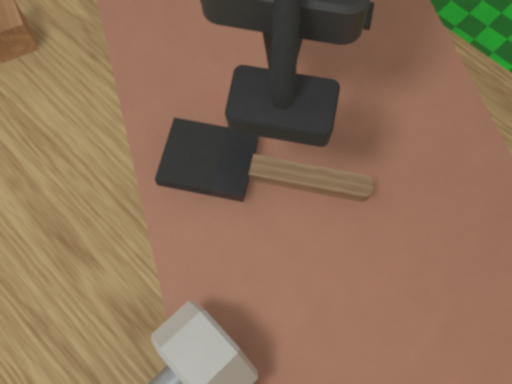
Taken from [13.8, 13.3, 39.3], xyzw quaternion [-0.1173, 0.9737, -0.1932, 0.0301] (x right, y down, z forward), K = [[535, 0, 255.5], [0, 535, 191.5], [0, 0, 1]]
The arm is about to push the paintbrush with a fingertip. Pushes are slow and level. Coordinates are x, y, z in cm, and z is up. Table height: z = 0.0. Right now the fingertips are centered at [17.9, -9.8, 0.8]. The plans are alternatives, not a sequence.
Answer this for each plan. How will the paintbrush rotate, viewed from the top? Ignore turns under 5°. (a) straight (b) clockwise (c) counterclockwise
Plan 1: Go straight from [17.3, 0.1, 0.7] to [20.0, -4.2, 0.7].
a
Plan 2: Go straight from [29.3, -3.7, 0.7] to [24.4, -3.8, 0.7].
a
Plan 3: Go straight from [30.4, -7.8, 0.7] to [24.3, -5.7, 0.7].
a
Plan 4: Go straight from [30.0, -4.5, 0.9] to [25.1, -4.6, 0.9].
a
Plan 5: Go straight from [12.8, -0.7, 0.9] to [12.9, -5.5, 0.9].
c
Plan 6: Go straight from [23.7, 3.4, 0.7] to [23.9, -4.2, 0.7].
b
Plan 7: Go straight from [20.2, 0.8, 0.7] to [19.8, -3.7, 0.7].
a
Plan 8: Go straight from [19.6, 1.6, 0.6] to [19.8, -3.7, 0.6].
a
